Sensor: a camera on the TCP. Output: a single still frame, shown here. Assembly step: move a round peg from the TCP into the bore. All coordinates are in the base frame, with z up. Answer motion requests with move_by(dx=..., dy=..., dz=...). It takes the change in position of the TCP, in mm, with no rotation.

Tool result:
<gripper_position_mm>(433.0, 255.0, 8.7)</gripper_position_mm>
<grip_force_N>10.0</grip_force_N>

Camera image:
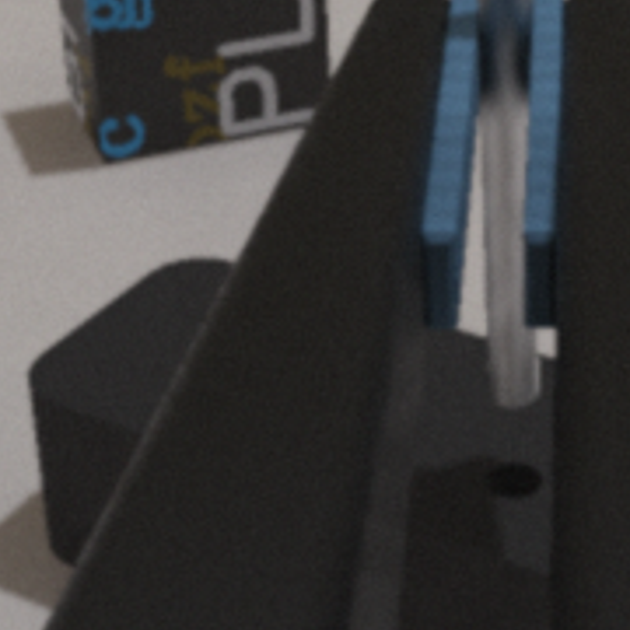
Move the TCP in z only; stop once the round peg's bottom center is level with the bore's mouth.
move_by(dx=0.0, dy=0.0, dz=-6.3)
